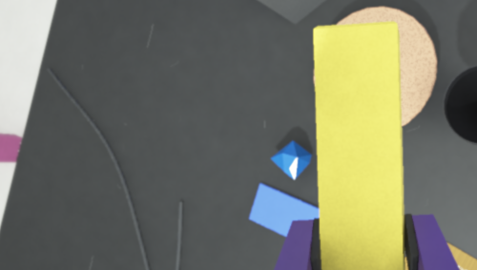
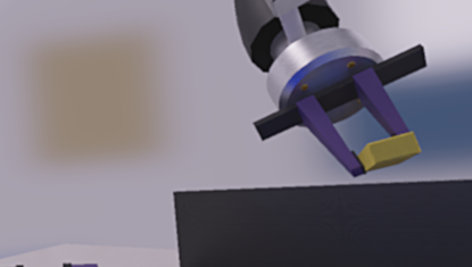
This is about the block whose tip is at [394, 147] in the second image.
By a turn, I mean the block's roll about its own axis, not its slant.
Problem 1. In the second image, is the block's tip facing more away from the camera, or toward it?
toward

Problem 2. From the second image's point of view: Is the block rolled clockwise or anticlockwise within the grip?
clockwise

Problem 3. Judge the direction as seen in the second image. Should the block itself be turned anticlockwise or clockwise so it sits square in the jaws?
anticlockwise
